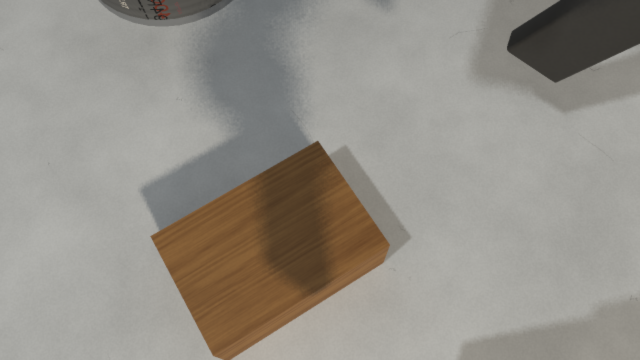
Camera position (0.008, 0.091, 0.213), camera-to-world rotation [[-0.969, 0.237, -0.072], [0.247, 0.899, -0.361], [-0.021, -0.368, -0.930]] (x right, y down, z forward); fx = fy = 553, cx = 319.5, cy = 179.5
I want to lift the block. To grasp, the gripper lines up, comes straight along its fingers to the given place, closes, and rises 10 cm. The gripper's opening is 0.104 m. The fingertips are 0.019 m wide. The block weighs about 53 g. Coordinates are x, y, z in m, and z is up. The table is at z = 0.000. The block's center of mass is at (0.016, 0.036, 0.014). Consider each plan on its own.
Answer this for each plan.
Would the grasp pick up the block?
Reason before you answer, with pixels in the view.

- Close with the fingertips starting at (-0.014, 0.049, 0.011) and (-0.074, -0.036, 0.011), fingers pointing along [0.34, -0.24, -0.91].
Open fingertips: (358, 266) and (439, 44)
Their height above the table: 0.011 m
Way in: a finger hits the block at (365, 259).
Answer: No.

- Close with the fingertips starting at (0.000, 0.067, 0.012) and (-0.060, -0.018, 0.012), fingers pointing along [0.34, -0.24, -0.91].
Open fingertips: (334, 322) and (421, 84)
Their height above the table: 0.012 m
Way in: clear.
The fingers overlap it by 0.018 m from their tips.
They meet a corner or a slope.
That's too steep for friction to hold.
Answer: No.
